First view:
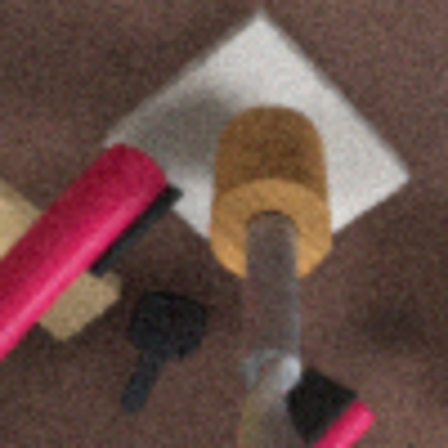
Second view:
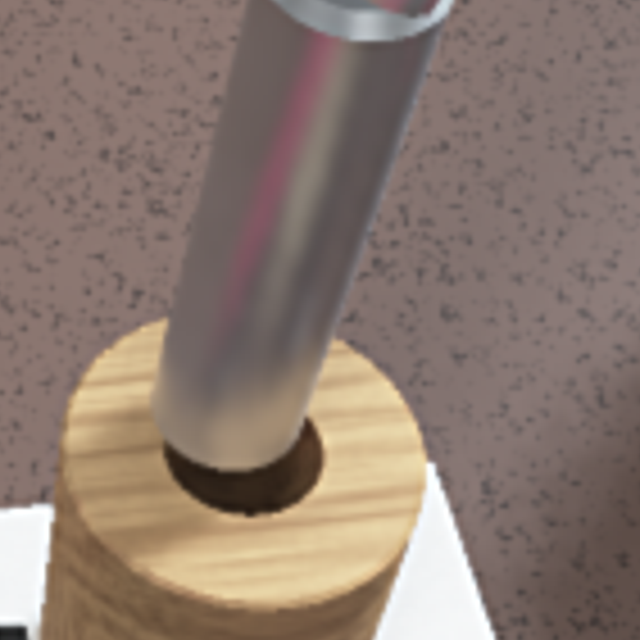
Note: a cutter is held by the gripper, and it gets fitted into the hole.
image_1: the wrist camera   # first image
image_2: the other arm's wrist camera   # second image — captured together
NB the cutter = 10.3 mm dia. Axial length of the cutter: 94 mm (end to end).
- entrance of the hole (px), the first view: [270, 233]
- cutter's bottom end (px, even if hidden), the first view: [270, 232]
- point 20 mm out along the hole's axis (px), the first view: [270, 290]
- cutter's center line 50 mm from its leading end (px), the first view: [269, 408]
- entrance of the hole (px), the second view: [242, 448]
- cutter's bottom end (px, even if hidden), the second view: [223, 414]
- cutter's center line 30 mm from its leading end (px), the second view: [312, 117]
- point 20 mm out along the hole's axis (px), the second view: [286, 262]
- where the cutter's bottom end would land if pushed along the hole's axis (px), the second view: [219, 435]
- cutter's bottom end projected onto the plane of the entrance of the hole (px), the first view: [270, 225]

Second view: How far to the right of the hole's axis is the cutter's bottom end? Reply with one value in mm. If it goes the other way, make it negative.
-2

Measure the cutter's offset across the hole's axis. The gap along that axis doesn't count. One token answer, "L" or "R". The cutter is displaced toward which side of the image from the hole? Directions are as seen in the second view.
L

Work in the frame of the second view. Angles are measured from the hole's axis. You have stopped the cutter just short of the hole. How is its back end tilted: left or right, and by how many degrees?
Right, 3°

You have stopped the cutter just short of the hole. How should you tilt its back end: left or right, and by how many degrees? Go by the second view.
Left, 3°

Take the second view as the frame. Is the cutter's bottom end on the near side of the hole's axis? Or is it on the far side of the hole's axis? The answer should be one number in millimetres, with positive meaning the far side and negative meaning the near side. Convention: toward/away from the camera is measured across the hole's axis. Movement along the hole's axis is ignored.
1

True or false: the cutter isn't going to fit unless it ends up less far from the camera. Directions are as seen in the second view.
True

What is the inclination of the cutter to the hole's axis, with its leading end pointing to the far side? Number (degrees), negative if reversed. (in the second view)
1
